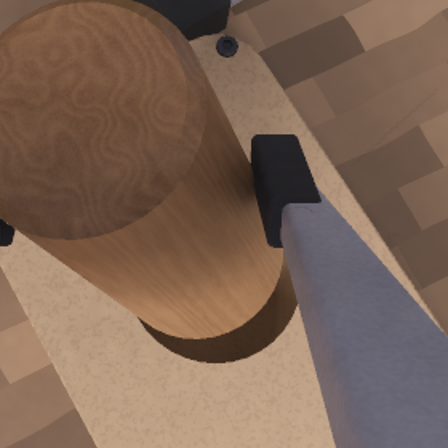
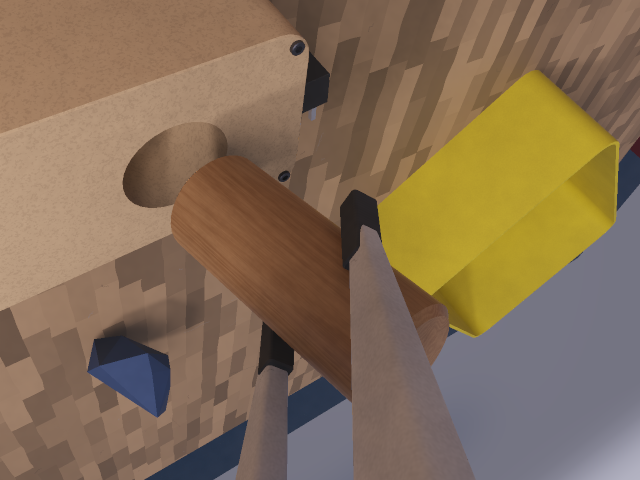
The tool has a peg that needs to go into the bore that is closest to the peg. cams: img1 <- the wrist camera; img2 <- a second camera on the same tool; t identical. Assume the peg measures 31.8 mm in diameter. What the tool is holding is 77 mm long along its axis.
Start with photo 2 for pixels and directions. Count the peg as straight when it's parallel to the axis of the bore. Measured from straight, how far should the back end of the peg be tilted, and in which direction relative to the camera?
9°, away from the camera

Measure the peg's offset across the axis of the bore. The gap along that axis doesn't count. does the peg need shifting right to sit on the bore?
no

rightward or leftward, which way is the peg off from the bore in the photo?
rightward

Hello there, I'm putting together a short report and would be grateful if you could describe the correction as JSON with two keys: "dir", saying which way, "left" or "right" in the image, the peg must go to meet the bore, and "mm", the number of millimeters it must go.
{"dir": "left", "mm": 3.0}

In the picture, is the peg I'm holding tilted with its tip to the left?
Yes

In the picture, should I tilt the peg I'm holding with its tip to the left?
No

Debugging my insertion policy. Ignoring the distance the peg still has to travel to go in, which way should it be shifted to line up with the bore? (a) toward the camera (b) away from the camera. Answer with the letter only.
b

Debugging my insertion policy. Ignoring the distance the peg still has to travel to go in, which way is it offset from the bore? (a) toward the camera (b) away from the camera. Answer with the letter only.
a

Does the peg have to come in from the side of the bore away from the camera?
No
